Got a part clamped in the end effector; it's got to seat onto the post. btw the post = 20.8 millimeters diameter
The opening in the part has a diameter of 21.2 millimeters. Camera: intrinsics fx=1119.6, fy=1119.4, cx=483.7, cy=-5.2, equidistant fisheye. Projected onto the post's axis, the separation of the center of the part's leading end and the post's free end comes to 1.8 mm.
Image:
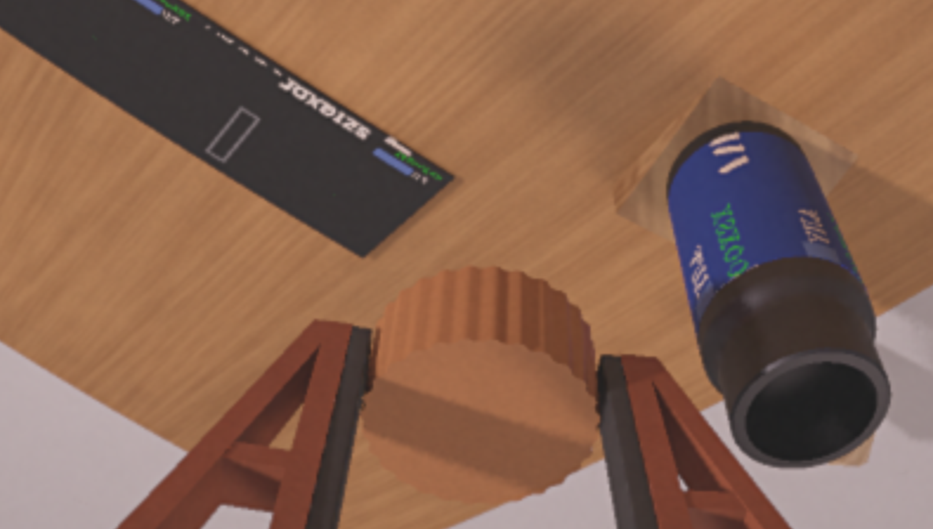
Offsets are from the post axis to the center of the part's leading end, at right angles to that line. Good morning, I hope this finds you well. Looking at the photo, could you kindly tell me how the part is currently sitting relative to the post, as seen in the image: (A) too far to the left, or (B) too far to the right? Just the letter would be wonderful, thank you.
A
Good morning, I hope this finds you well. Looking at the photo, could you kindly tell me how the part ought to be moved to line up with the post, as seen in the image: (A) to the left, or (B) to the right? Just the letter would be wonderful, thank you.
B
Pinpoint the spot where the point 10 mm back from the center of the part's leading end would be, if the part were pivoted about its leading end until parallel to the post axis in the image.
[481, 412]
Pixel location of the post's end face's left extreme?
[733, 428]
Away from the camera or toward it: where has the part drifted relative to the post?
Toward it
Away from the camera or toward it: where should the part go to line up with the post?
Away from it
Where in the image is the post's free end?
[812, 413]
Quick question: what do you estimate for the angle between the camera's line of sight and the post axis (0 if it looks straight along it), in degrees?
45.4
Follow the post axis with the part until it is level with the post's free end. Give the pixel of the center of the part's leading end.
[483, 342]
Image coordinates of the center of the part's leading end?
[483, 353]
